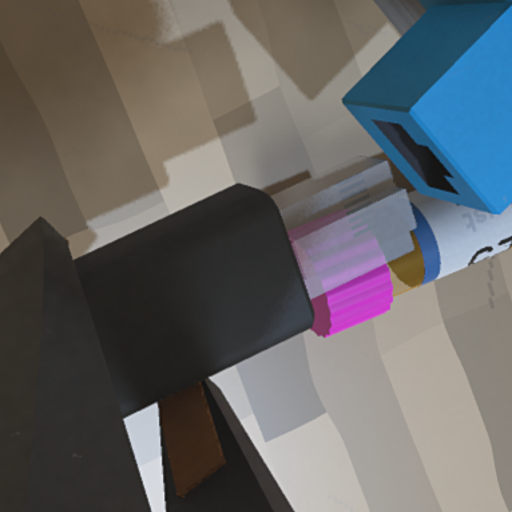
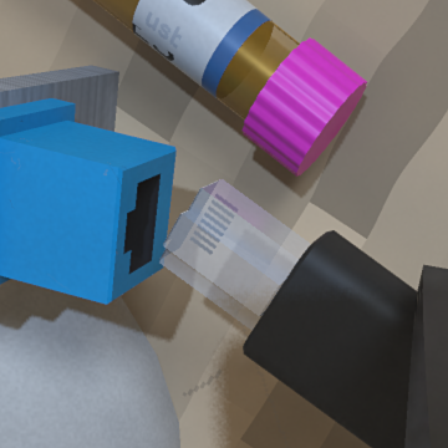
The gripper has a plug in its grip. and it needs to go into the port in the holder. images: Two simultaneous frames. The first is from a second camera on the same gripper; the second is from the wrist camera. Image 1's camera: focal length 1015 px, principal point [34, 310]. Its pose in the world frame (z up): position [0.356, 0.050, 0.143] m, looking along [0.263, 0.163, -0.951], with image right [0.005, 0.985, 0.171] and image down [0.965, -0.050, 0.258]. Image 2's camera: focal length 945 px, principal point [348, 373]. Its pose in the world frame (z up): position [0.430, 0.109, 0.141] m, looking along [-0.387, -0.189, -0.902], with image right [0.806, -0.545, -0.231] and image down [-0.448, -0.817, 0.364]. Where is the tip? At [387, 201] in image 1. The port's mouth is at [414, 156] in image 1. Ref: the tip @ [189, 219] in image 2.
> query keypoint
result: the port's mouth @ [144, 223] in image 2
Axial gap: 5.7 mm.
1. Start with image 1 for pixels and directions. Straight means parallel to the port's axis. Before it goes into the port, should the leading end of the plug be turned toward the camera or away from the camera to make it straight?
toward
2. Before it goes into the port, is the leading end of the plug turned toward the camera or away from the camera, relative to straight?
away
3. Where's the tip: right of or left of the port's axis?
right
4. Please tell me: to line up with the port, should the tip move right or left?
left
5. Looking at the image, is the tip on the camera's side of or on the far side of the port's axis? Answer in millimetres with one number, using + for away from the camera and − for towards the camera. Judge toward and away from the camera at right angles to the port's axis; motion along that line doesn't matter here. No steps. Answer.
1
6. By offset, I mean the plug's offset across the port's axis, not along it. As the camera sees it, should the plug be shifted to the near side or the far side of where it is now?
the near side
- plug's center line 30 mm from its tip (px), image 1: [166, 306]
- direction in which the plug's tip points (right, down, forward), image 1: [0.90, -0.42, 0.07]
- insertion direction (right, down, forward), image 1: [0.69, -0.72, -0.07]
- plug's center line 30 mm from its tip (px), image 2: [380, 359]
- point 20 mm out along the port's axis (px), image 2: [293, 261]
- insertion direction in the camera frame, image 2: [-0.96, -0.26, 0.14]
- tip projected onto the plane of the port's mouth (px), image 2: [148, 209]
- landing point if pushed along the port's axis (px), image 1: [421, 166]
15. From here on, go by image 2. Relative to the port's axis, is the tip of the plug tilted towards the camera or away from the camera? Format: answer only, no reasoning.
towards
